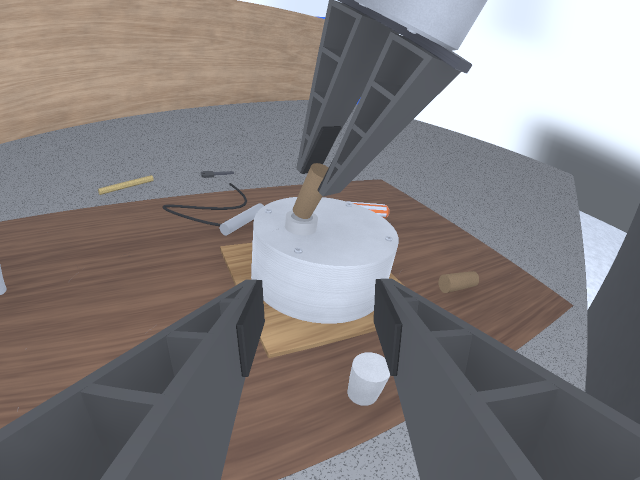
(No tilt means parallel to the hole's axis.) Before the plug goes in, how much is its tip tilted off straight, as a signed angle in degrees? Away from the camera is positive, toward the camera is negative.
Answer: +14°
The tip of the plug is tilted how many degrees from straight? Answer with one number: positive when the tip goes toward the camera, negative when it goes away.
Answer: -14°
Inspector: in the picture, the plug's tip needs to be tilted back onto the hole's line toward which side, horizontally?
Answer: Right
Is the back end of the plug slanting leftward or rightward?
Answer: It slants rightward.
